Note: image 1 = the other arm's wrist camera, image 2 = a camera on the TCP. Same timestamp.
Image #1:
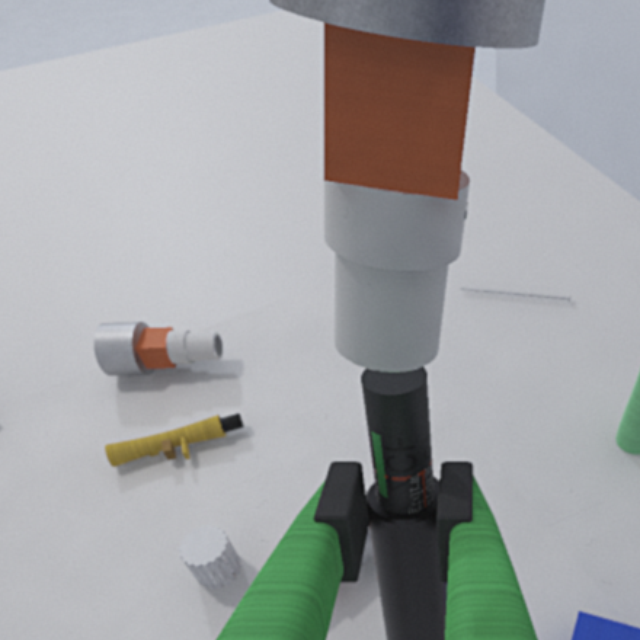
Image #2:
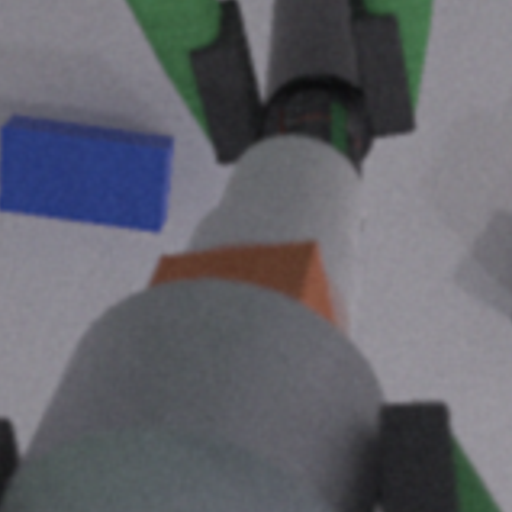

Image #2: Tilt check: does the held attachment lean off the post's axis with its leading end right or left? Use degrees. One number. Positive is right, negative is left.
8
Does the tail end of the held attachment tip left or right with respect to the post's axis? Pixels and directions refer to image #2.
left
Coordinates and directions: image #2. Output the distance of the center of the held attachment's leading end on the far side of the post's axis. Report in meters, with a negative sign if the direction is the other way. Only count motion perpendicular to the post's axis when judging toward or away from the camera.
-0.0084
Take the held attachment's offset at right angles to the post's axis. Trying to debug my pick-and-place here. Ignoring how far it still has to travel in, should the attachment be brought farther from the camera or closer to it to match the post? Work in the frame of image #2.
Farther
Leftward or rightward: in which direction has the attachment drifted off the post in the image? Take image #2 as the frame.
Leftward
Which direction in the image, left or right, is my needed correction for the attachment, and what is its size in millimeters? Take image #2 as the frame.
Right, 2.6 mm
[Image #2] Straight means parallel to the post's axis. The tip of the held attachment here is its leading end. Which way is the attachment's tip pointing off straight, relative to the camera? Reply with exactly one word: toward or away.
toward
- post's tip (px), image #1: [394, 375]
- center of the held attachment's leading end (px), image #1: [386, 345]
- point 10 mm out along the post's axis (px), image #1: [389, 326]
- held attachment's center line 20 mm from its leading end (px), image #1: [394, 220]
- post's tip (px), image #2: [316, 219]
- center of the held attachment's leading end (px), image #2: [296, 198]
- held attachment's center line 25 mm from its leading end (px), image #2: [260, 312]
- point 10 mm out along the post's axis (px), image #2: [316, 256]
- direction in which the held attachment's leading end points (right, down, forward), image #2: [0.12, -0.61, 0.78]
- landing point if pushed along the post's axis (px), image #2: [298, 158]
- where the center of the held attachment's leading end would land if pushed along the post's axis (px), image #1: [392, 404]
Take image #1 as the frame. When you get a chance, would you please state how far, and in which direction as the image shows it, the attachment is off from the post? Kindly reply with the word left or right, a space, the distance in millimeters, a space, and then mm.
left 0.7 mm
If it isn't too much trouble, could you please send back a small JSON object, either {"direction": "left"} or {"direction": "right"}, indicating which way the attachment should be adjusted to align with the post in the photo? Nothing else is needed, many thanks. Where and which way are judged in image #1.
{"direction": "right"}
